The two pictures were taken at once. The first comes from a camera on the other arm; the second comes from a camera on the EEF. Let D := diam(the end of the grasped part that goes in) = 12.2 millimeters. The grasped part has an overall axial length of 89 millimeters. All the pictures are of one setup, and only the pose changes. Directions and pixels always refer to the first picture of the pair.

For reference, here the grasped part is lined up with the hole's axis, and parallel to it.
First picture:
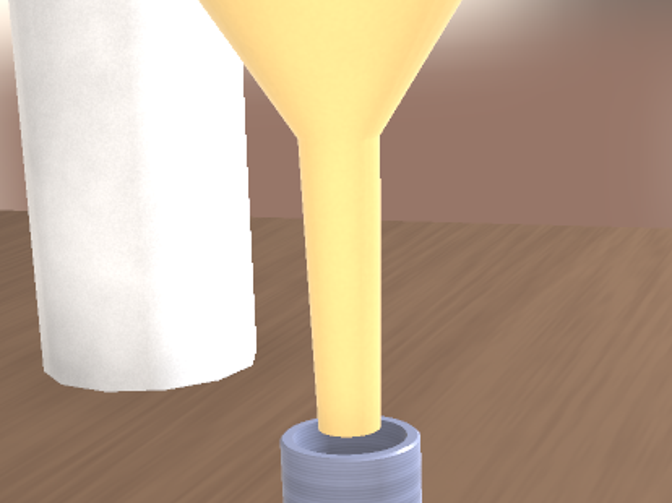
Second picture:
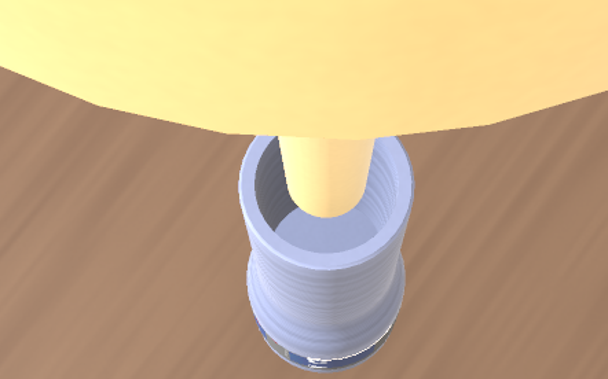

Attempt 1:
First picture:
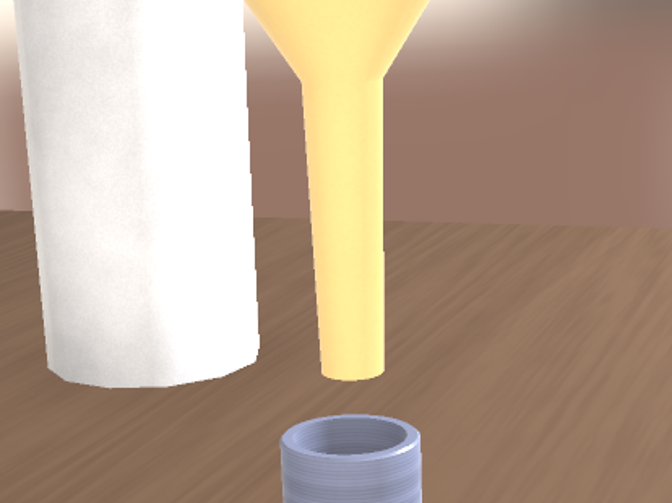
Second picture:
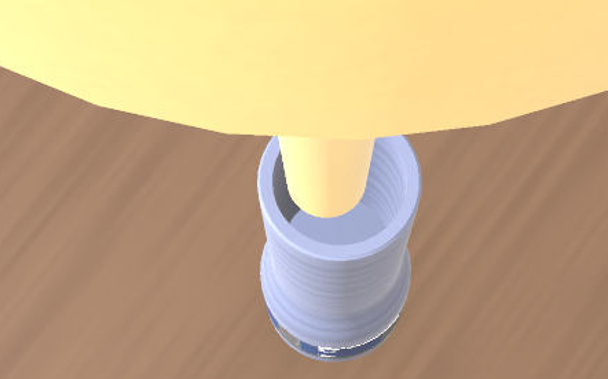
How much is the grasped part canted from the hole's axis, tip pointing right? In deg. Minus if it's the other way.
0.0

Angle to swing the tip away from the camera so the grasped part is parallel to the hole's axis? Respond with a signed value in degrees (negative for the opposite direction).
0.0

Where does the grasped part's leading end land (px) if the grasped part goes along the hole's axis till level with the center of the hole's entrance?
(354, 427)

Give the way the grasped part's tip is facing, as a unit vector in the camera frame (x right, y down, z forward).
[0.05, 0.96, 0.28]

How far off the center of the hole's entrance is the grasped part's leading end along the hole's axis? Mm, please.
9.4 mm
